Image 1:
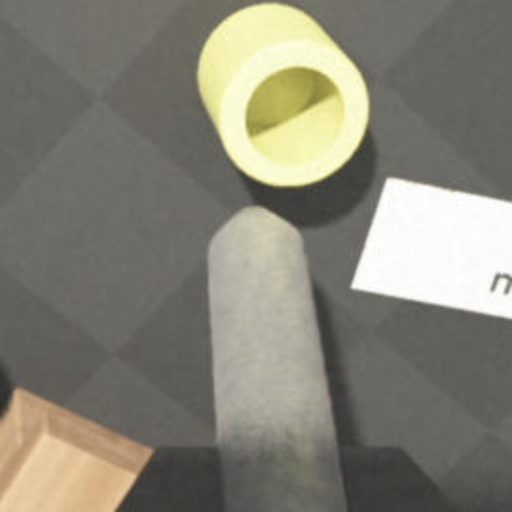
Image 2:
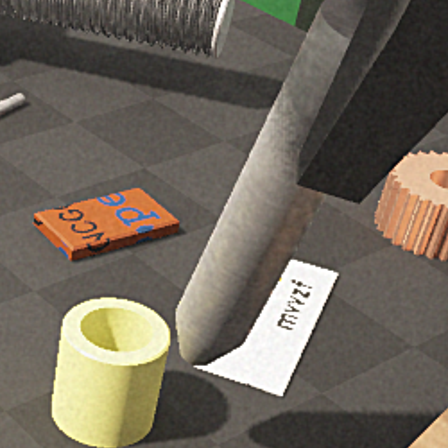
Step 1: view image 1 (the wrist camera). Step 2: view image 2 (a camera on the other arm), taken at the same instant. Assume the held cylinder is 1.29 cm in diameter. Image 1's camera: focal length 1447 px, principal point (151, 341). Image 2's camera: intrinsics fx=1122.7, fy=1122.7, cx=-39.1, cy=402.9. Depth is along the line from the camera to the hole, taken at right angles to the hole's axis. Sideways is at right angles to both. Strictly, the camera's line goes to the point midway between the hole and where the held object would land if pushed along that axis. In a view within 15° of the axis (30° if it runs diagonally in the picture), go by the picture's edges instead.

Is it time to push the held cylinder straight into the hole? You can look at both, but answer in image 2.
Not yet. Swing the held cylinder's back end 10° to the left and 6° away from the viewer, pivoting on its tip. Move the held cylinder 14.7 mm to the left and 5.0 mm away from the viewer. Then guide it straight in.
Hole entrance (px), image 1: (294, 116)
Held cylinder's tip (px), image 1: (253, 225)
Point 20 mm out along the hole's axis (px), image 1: (328, 166)
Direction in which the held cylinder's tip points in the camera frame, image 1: [0.00, -0.59, 0.81]
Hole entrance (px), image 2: (116, 329)
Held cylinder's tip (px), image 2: (196, 353)
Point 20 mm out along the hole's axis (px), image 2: (132, 236)
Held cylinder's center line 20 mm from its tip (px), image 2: (238, 271)
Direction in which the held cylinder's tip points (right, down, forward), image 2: [-0.19, 0.63, 0.75]
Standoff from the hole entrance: 1.7 mm
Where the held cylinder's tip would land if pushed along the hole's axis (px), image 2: (194, 361)
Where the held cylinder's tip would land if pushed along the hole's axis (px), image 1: (251, 221)
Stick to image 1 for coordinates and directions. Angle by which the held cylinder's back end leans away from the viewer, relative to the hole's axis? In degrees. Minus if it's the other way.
+5
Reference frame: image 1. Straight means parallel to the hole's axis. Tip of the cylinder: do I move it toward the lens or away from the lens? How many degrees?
Away from the lens, 5°
